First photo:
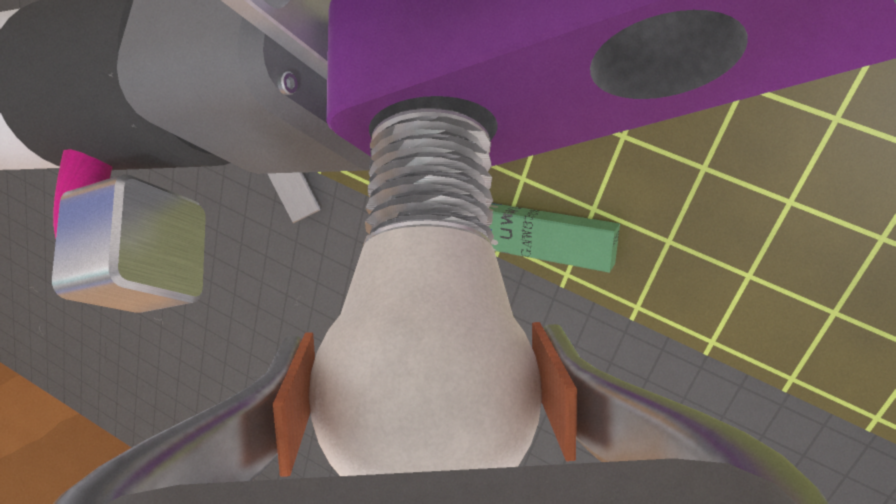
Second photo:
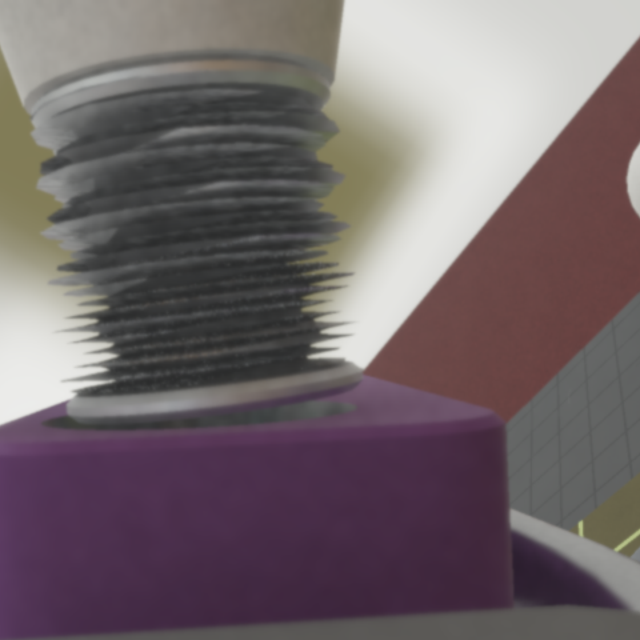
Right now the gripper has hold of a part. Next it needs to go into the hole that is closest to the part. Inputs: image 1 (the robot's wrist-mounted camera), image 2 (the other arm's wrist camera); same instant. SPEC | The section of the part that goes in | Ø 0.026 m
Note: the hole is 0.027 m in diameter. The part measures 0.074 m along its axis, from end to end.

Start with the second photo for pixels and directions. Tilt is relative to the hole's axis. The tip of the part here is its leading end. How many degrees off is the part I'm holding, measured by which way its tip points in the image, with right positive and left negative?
4°
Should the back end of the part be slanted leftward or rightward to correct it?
It should be slanted rightward.
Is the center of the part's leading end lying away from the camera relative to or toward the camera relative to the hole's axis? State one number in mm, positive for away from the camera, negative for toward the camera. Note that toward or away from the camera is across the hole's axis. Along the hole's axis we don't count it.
-1.5
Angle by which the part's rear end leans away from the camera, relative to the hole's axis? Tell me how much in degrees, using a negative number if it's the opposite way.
-1
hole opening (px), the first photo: (433, 130)
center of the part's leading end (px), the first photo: (430, 139)
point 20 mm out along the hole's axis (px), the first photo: (436, 219)
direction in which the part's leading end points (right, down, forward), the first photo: [0.01, -0.93, 0.37]
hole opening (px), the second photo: (201, 413)
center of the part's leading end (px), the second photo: (218, 401)
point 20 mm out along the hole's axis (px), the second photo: (191, 182)
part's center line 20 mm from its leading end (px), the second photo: (190, 167)
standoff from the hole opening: 1.0 mm
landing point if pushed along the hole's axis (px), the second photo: (218, 413)
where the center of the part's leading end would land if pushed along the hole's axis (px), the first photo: (430, 135)
